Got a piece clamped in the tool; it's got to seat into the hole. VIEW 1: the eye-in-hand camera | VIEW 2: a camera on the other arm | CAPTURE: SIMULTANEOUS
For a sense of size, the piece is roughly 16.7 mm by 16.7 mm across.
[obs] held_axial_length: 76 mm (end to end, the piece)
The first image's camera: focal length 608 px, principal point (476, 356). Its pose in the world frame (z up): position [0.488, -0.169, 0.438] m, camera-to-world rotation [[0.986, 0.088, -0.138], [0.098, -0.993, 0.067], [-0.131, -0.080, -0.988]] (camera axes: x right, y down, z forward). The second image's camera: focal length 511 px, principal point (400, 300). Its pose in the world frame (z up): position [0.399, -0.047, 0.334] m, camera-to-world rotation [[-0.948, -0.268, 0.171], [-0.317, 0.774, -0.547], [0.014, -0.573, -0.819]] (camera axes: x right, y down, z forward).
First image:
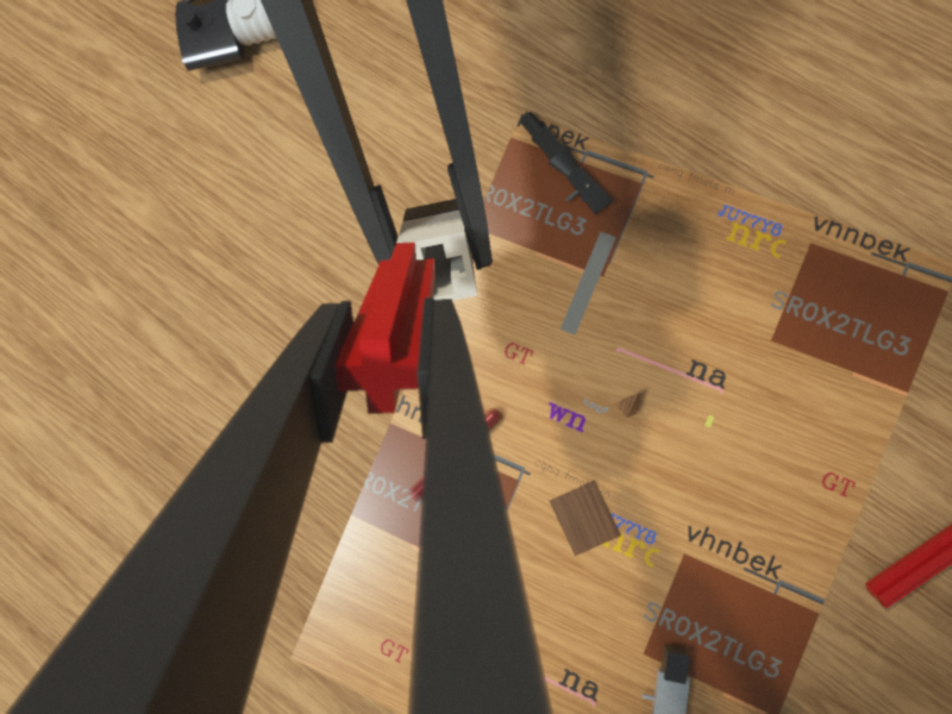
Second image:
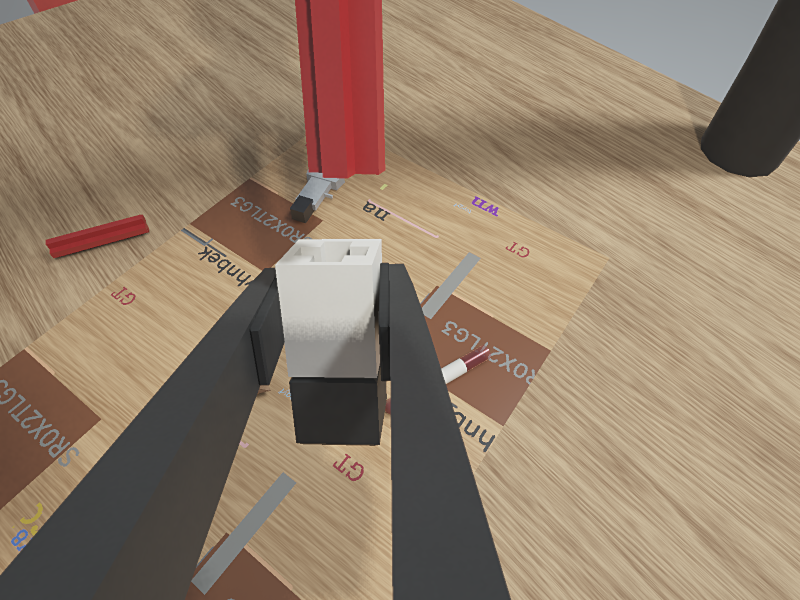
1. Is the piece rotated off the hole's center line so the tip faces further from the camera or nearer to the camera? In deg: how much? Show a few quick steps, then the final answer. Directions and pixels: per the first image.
Tip at (408, 268)
50 mm back along its center line: (391, 329)
If it were straight, that would be at (396, 336)
The difference has a component of 6.1 px nearer to the camera
At about 3.77 px/mm, that's 6.1 / 3.77 = 1.6 mm
Its tail end leans asin(1.6 / 50) = 2° that way, so its tip points further from the camera
So: 2 deg further

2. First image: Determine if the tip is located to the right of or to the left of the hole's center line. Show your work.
Tip at (408, 268), hole at (437, 271)
Gap along the axis ≈ 22.1 mm
Pushed straight in, it lands at (411, 247)
Its miss has a component of 28.3 px to the left
Scale that way ≈ 2.87 px/mm
Offset = 28.3 / 2.87 = 9.9 mm
So: left

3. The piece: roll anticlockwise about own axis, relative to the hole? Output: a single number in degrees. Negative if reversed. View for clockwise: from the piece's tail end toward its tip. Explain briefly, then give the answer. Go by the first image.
Across its tip, its midline runs from (381, 269) to (434, 267)
Matched to the hole, that would run from (382, 273) to (434, 263)
So it's rolled about 10° clockwise
So: -10

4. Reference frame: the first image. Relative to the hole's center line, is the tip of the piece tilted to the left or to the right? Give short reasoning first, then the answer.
Tip at (408, 268)
50 mm back along its center line: (391, 329)
If it were straight, that would be at (396, 336)
The difference has a component of 5.6 px to the left
At about 4.2 px/mm, that's 5.6 / 4.2 = 1.3 mm
Its tail end leans asin(1.3 / 50) = 1° that way, so its tip points to the right
So: right

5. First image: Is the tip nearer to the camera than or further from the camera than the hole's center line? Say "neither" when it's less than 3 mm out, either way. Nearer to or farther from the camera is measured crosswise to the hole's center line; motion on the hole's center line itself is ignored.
nearer

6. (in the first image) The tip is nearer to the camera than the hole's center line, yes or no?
yes

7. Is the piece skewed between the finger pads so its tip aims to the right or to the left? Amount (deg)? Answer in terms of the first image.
1 deg right
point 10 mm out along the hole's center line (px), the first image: (437, 280)
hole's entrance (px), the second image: (332, 250)
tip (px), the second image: (347, 171)
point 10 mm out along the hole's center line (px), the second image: (329, 213)
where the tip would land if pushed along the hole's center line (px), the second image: (352, 262)

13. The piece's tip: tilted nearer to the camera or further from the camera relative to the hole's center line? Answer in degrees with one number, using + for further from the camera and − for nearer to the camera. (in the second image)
2

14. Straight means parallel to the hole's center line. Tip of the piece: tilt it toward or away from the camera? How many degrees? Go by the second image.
Toward, 2°
